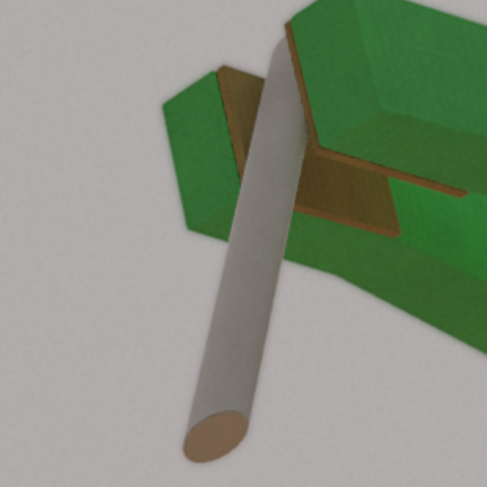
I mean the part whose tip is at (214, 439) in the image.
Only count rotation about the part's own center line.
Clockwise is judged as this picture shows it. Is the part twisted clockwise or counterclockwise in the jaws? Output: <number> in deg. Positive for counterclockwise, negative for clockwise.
12

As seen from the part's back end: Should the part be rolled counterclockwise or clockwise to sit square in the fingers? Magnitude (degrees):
Counterclockwise, 12°

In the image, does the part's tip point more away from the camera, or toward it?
Toward

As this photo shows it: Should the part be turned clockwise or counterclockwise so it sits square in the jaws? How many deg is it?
Clockwise, 12°
